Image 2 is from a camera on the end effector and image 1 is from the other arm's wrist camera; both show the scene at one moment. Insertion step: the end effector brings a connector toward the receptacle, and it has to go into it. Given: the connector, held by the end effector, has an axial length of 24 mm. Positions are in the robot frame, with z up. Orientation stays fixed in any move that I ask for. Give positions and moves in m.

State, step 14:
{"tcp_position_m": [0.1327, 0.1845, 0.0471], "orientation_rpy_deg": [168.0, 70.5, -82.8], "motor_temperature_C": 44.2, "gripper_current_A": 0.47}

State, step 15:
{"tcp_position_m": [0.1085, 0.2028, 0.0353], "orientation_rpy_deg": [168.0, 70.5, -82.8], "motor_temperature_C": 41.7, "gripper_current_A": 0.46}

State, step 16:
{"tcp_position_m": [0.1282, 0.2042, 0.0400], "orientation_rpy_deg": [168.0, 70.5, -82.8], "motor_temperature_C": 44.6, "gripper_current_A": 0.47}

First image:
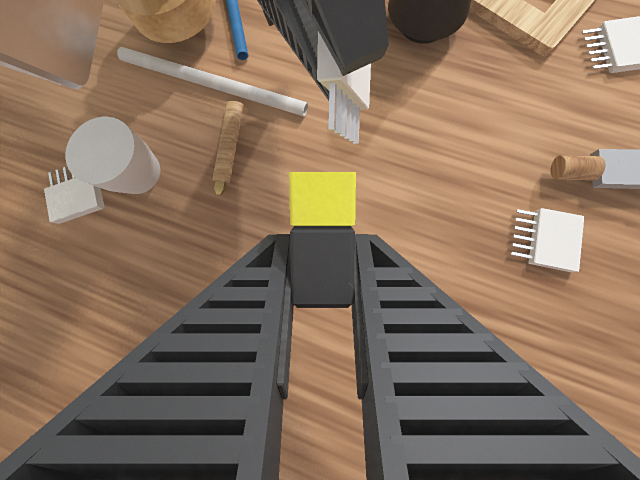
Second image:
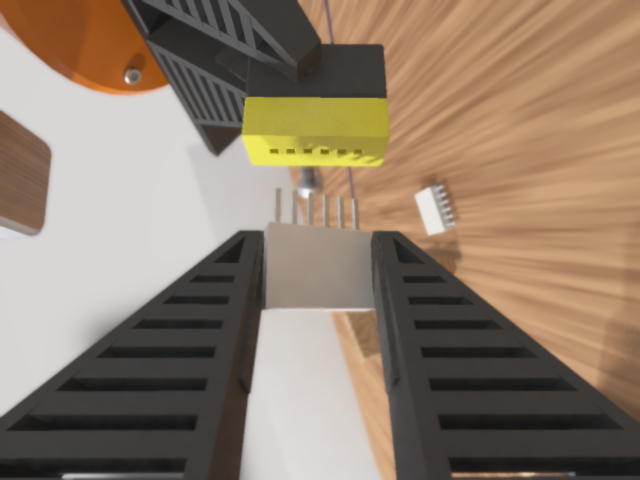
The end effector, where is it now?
[0.1282, 0.2042, 0.0400]
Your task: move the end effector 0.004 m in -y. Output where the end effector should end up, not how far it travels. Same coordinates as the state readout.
[0.1282, 0.2002, 0.0400]
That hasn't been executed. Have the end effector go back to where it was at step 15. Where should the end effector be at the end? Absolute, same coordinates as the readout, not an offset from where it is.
[0.1085, 0.2028, 0.0353]
